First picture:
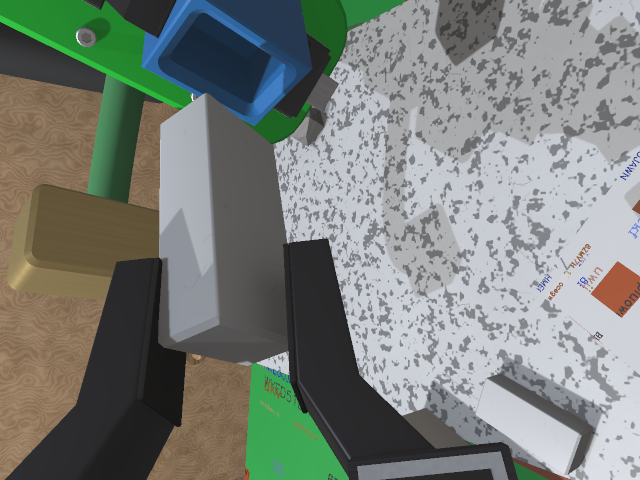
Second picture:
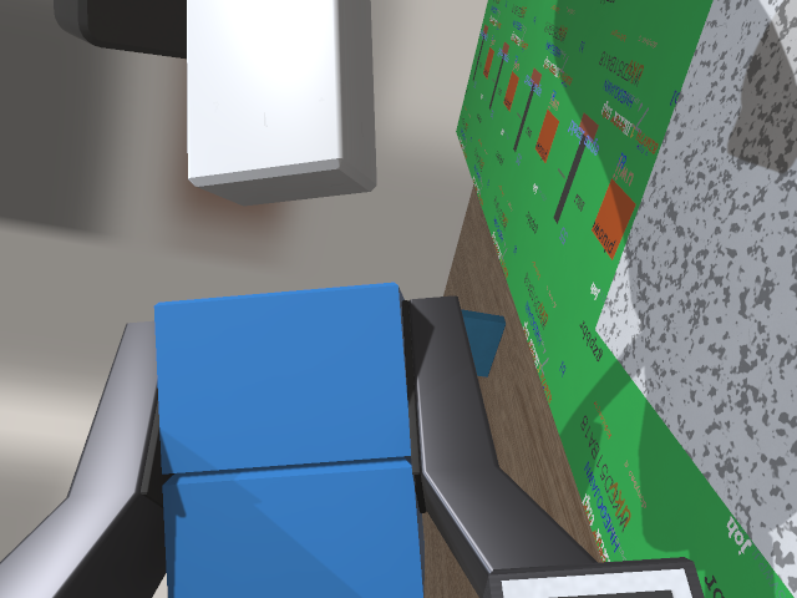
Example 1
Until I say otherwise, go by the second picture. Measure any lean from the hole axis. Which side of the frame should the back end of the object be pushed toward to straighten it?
Left
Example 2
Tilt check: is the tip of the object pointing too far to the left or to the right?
left
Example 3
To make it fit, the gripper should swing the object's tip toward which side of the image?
Right
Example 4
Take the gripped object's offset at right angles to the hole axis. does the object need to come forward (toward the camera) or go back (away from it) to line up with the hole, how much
back, 5 mm
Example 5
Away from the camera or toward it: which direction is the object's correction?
Away from the camera.
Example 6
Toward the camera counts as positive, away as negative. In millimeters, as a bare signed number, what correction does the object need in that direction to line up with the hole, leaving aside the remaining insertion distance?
-5
